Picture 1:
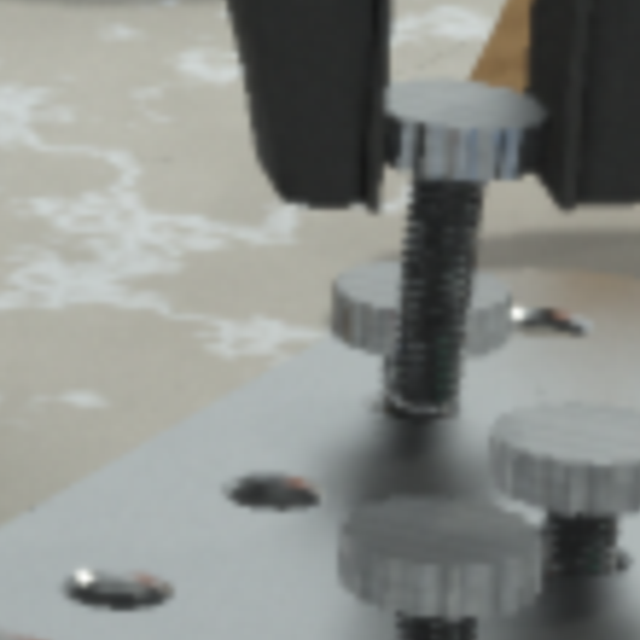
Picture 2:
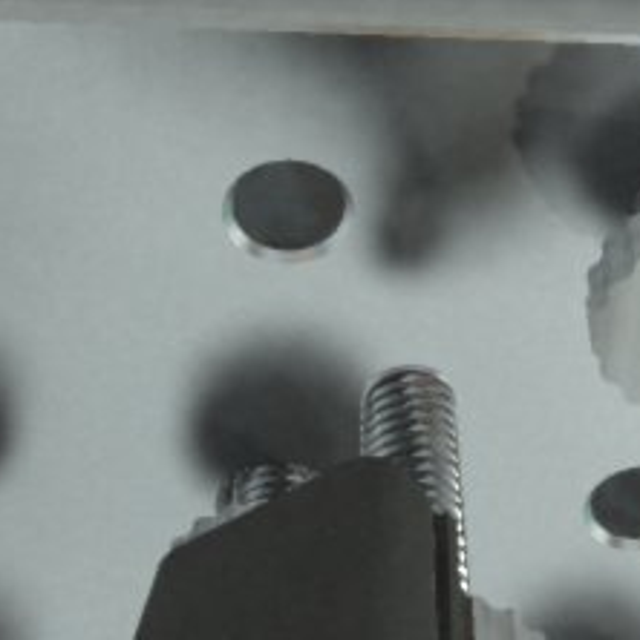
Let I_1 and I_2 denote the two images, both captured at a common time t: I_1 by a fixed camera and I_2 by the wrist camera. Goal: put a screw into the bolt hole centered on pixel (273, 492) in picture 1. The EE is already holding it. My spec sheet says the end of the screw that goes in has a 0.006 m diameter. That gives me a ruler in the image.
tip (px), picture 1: (423, 400)
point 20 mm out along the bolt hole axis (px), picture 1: (286, 244)
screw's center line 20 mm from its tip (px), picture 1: (451, 150)
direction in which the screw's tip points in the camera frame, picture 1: [-0.08, 0.93, 0.35]
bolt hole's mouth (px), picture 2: (288, 212)
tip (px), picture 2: (408, 396)
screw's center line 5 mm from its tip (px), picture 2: (410, 460)
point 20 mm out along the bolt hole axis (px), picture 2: (268, 456)
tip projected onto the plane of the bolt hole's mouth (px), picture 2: (407, 318)
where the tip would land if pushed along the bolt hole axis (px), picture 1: (417, 484)
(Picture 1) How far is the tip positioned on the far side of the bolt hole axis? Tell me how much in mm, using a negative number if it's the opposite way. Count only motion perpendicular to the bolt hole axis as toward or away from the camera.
3.7
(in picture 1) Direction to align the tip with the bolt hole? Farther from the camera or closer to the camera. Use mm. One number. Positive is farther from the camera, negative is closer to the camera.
-3.7
